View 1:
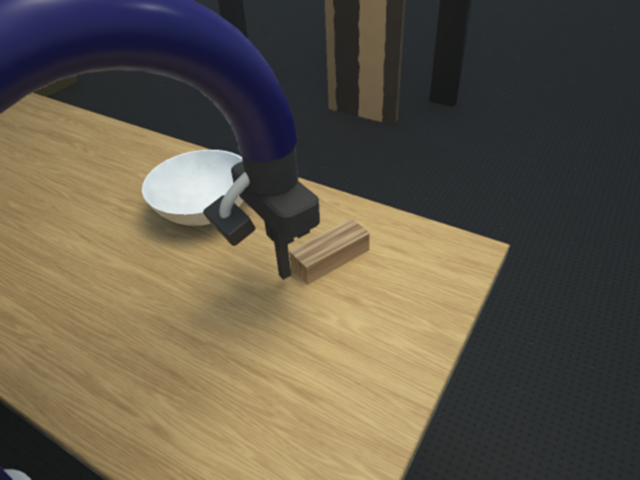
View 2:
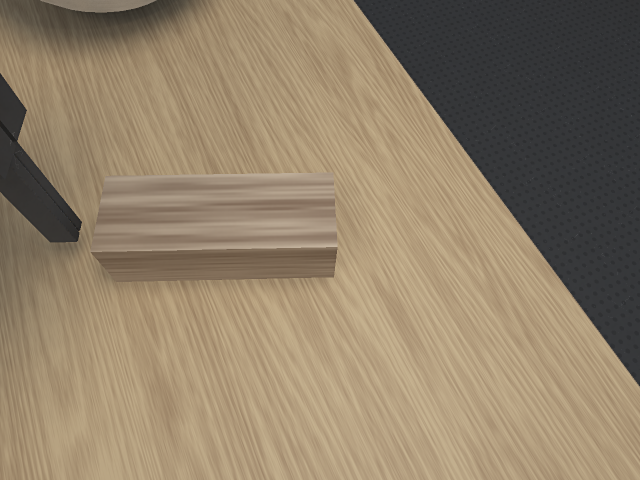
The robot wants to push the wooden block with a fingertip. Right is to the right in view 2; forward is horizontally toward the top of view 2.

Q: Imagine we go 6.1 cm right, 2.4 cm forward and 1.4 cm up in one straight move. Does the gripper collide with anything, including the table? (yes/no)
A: yes
